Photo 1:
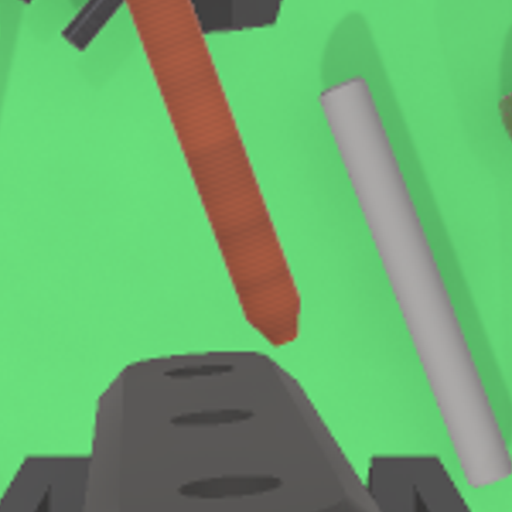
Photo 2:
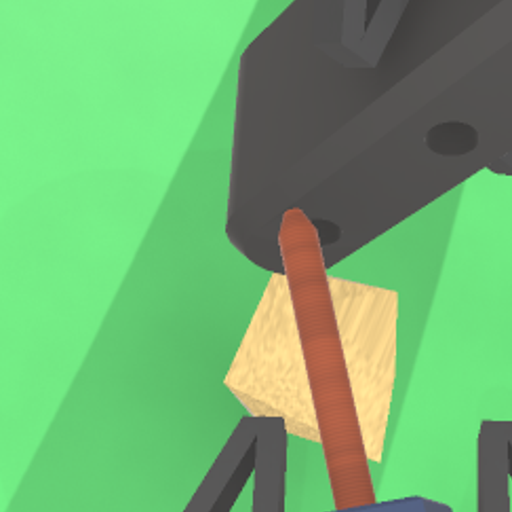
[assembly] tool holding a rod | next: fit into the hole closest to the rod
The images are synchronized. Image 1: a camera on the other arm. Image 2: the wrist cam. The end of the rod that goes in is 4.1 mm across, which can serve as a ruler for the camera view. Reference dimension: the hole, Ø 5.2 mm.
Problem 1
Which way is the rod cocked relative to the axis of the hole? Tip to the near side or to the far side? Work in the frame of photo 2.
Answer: near side
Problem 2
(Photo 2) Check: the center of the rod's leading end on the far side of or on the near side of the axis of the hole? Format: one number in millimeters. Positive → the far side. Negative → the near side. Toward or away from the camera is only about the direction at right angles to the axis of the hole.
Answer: -7
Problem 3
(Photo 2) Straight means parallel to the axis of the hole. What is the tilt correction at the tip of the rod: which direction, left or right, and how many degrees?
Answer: Right, 14°
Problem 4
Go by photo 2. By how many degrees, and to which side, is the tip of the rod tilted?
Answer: 14° to the left
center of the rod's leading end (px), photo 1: (285, 341)
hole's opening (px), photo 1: (199, 370)
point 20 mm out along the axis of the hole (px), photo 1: (175, 86)
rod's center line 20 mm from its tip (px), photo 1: (182, 65)
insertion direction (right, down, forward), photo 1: [0.08, 0.97, 0.21]
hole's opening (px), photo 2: (318, 232)
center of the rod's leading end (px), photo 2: (292, 212)
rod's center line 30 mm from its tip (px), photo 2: (353, 493)
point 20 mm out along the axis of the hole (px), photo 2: (309, 400)
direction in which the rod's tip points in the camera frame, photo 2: [-0.21, -0.96, 0.20]
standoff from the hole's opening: 2 mm
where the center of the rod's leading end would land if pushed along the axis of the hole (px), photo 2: (293, 195)
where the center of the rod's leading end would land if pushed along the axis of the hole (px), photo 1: (287, 370)
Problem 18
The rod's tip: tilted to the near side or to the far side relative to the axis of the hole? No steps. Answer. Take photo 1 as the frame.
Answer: far side
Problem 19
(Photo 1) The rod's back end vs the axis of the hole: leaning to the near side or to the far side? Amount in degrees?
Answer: near side, 3°
